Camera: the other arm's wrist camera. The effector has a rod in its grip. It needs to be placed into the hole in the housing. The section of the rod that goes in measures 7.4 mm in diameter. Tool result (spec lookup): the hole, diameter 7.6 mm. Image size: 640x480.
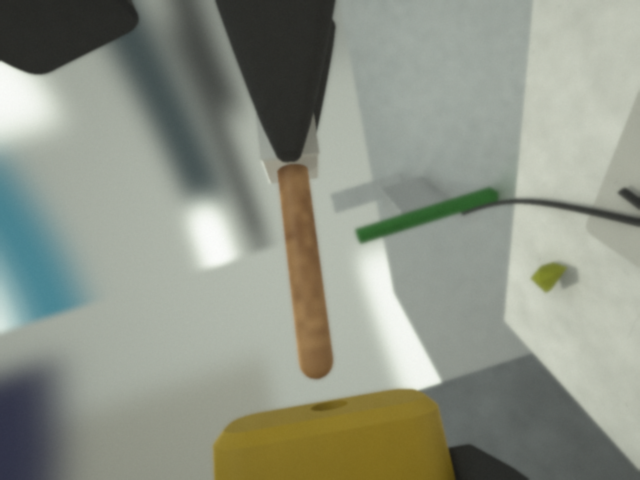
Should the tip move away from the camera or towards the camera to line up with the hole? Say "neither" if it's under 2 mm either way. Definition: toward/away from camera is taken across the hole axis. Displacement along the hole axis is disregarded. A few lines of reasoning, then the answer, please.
Tip at (318, 378), hole at (329, 405)
Gap along the axis ≈ 5.2 mm
Pushed straight in, it lands at (322, 406)
Its miss has a component of 0.5 px away from the camera
Scale that way ≈ 1.07 px/mm
Offset = 0.5 / 1.07 = 0.5 mm
Answer: neither
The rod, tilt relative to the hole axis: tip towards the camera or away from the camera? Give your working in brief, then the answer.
Tip at (318, 378)
30 mm back along its center line: (301, 238)
If it were straight, that would be at (300, 241)
The difference has a component of 3.2 px towards the camera
At about 1.3 px/mm, that's 3.2 / 1.3 = 2.5 mm
Its tail end leans asin(2.5 / 30) = 5° that way, so its tip points away from the camera
Answer: away
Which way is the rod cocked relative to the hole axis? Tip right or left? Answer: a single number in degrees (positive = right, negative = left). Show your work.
Tip at (318, 378)
30 mm back along its center line: (301, 238)
If it were straight, that would be at (300, 241)
The difference has a component of 1.3 px right
At about 4.34 px/mm, that's 1.3 / 4.34 = 0.3 mm
Its tail end leans asin(0.3 / 30) = 1° that way, so its tip points left
Answer: -1
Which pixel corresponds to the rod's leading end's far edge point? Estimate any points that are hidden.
(318, 376)
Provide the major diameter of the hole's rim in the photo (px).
38 px
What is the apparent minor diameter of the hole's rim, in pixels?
8 px
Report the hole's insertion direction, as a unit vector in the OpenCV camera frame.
[0.15, 0.95, -0.29]
